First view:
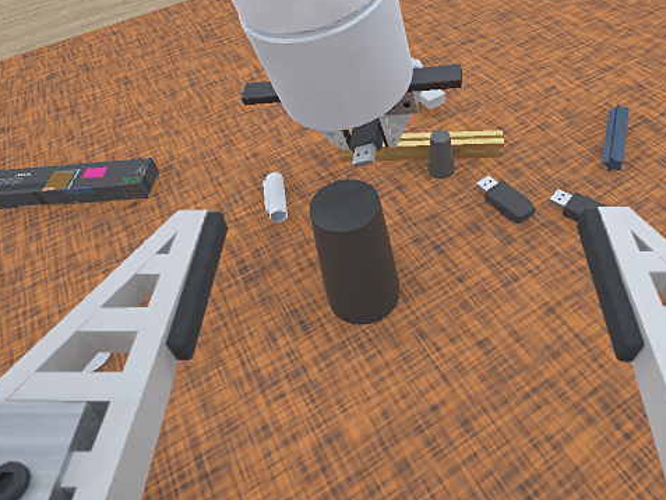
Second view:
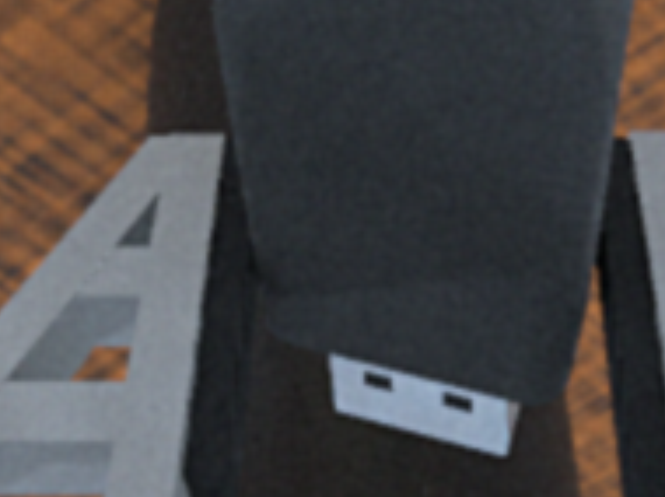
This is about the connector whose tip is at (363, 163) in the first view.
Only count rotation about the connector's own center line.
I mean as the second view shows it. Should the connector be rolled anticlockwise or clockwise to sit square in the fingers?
Anticlockwise
